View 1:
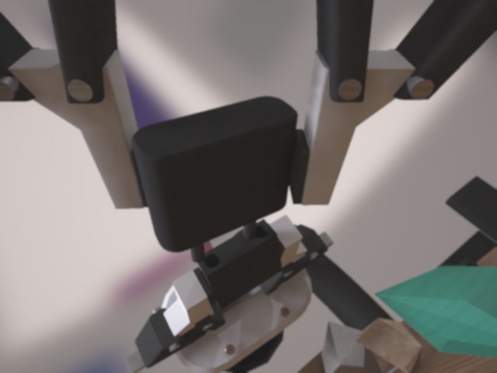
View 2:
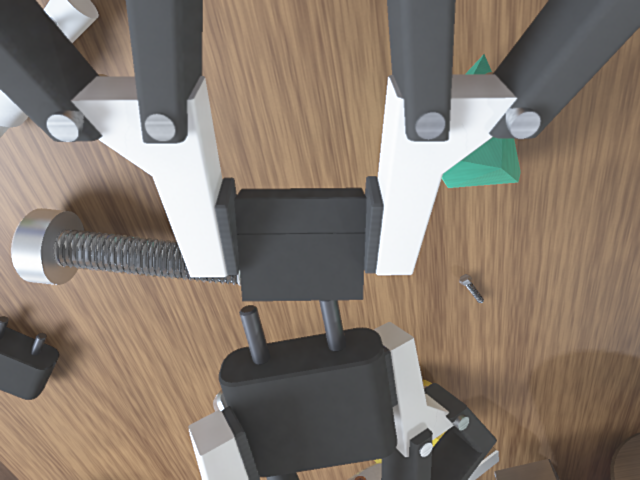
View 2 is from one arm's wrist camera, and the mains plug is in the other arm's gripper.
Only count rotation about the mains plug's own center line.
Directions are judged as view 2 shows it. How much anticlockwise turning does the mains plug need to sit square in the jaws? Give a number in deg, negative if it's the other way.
28

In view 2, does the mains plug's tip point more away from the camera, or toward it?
Toward

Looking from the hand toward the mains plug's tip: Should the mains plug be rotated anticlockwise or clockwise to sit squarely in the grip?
Clockwise

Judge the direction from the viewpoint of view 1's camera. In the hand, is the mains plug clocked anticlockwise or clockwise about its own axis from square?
Anticlockwise
